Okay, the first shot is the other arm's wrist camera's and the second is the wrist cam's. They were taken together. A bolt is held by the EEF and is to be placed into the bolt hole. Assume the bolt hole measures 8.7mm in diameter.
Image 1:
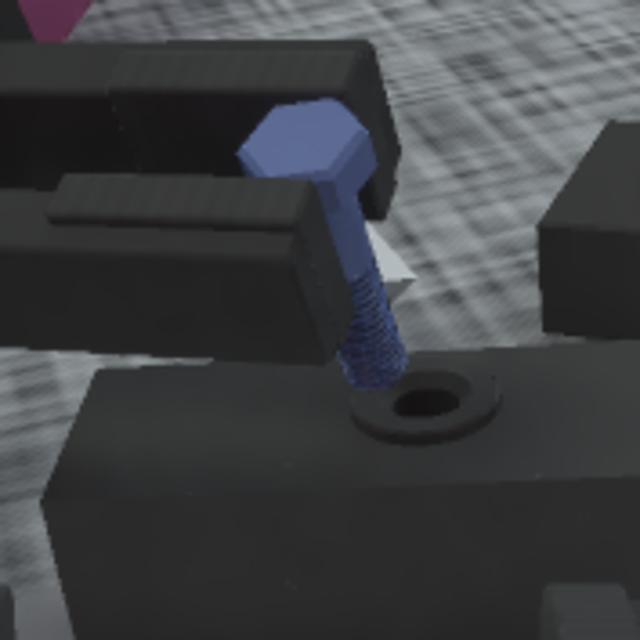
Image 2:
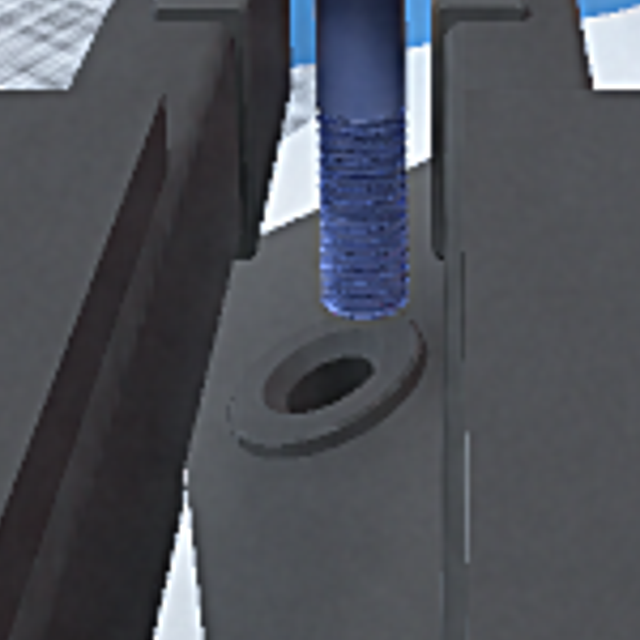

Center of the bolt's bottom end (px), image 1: [376, 368]
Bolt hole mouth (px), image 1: [424, 393]
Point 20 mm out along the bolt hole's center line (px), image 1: [409, 250]
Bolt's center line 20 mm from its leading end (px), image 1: [338, 253]
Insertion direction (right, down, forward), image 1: [0.10, 0.82, 0.56]
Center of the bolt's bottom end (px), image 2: [365, 297]
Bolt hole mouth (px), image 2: [323, 370]
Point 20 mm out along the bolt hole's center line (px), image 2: [241, 187]
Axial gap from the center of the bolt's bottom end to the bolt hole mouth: 7.5 mm
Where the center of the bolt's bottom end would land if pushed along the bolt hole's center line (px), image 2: [395, 367]
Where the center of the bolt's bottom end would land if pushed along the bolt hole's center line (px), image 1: [382, 421]

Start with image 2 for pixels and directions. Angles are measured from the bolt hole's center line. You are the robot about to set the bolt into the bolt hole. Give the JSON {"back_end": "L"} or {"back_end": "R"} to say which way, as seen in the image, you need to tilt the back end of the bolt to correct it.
{"back_end": "L"}

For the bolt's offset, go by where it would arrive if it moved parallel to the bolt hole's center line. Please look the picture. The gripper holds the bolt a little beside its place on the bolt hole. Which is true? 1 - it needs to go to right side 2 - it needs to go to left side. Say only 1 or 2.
2

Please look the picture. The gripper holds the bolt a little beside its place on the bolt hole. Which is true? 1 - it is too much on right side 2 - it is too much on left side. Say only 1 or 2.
1

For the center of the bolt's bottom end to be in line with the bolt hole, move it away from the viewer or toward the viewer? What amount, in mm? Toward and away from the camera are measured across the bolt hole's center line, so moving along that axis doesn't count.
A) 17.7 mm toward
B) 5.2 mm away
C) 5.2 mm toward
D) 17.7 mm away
B

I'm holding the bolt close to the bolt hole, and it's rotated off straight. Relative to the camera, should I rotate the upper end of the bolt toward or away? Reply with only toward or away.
away

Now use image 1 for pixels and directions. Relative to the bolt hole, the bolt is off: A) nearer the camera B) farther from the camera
A
